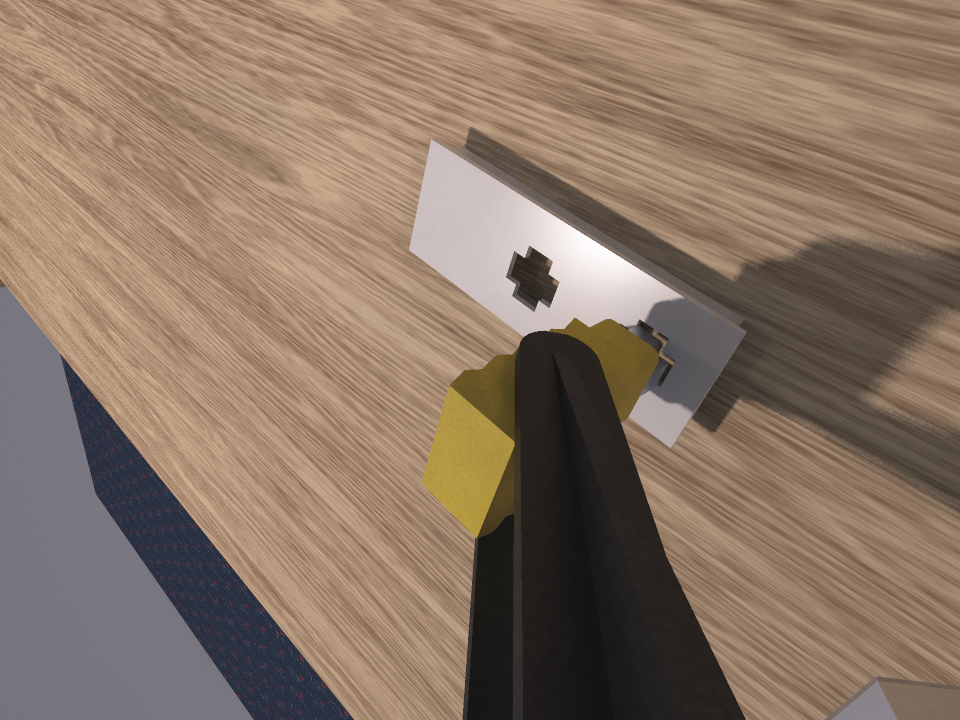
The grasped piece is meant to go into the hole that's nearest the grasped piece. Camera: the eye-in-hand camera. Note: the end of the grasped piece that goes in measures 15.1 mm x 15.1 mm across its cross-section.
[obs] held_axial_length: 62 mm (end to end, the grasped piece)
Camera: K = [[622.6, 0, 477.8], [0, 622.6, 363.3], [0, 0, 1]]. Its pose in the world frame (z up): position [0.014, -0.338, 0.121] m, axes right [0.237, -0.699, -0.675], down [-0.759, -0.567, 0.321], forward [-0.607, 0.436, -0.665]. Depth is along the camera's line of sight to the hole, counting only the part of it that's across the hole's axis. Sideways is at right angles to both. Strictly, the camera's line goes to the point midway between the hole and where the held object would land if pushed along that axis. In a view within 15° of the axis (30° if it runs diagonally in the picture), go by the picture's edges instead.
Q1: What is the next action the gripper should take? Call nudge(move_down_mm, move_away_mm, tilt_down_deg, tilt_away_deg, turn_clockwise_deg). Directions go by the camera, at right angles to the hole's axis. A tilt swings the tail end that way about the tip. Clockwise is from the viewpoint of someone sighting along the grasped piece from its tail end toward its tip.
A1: nudge(0.0, -0.2, 0, 0, 0)
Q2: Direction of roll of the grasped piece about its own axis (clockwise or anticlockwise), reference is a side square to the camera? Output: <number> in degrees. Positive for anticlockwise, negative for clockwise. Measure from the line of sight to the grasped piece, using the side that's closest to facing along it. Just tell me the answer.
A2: 25.7
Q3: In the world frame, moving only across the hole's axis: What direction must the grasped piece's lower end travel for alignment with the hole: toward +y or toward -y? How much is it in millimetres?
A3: 0.1 mm -y
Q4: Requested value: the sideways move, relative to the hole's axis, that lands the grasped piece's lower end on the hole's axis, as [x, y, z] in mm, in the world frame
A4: [0.1, -0.1, 0.0]
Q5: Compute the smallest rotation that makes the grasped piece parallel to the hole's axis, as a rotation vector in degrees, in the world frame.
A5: [0, 0, 0]
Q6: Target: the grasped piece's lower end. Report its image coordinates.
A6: (638, 356)
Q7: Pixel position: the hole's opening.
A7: (640, 355)
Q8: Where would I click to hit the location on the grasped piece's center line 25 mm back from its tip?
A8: (580, 392)
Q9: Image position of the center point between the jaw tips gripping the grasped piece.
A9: (532, 402)
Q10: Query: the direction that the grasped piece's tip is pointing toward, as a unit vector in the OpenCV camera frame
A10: [0.68, -0.32, 0.66]
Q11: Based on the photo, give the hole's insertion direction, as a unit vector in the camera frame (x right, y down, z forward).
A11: [0.67, -0.32, 0.66]
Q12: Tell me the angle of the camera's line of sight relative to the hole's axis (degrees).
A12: 35.2
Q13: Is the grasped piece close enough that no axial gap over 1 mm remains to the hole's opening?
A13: Yes
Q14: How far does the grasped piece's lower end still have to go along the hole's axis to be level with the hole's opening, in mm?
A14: 0.7 mm
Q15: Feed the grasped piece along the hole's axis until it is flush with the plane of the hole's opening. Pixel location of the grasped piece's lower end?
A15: (639, 355)
